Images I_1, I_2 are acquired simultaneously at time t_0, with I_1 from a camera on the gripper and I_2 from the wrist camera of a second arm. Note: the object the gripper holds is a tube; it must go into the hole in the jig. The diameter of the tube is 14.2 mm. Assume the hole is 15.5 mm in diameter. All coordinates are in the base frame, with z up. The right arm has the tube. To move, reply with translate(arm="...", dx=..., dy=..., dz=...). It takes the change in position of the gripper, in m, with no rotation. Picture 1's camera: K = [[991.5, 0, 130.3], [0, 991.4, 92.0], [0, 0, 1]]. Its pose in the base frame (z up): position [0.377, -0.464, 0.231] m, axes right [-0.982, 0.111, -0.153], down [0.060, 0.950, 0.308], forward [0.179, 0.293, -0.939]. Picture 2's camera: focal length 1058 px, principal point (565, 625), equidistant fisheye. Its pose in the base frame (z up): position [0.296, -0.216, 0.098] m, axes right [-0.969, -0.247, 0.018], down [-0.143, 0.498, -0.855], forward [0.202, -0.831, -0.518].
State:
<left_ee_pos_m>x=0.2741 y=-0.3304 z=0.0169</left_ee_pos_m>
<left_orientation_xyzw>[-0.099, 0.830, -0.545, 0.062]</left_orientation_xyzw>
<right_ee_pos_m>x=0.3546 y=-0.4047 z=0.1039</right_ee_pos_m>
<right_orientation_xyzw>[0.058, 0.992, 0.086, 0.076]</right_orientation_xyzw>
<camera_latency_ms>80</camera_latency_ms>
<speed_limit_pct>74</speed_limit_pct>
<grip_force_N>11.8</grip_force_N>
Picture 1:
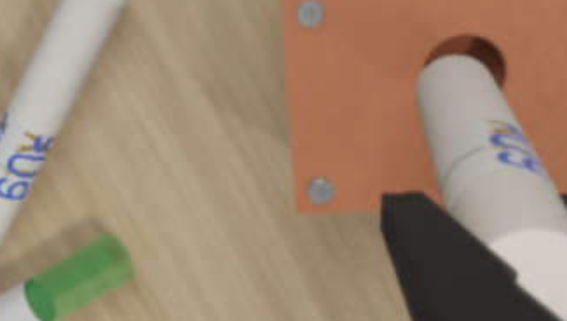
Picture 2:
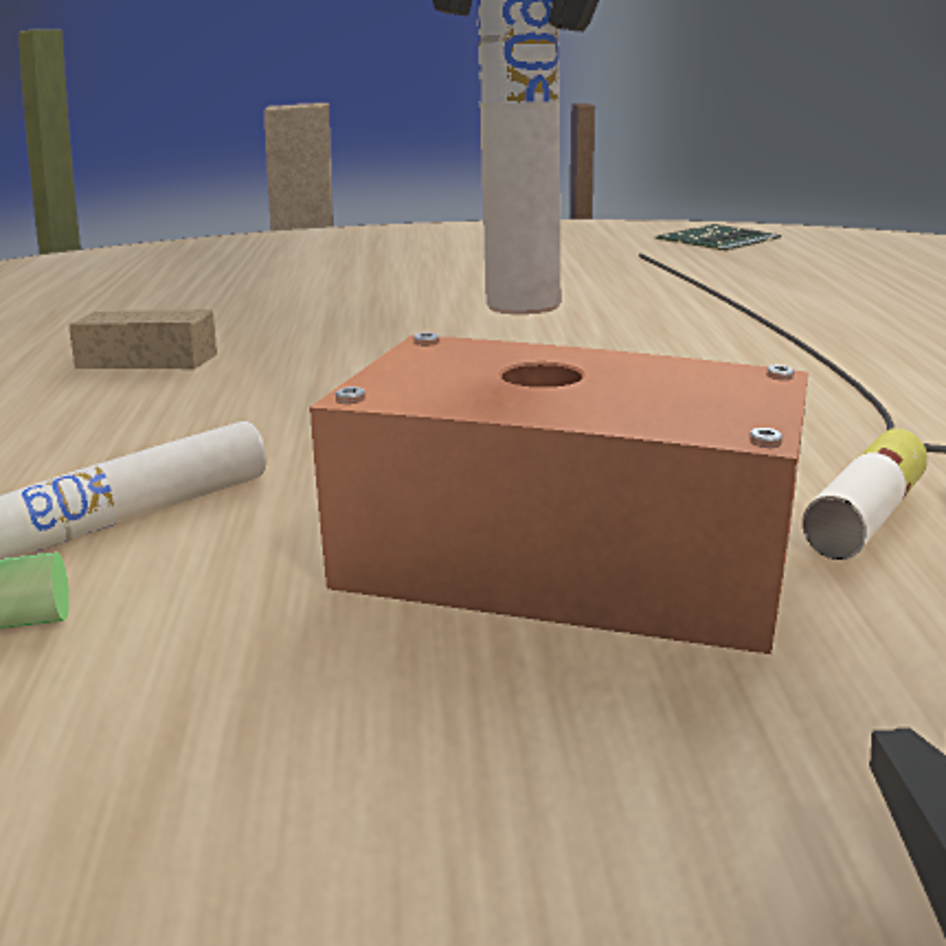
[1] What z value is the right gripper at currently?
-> 0.1039 m

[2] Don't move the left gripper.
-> translate(arm="left", dx=0.0000, dy=0.0000, dz=0.0000)

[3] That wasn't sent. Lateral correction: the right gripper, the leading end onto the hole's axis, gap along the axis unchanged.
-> translate(arm="right", dx=-0.0039, dy=0.0009, dz=0.0000)
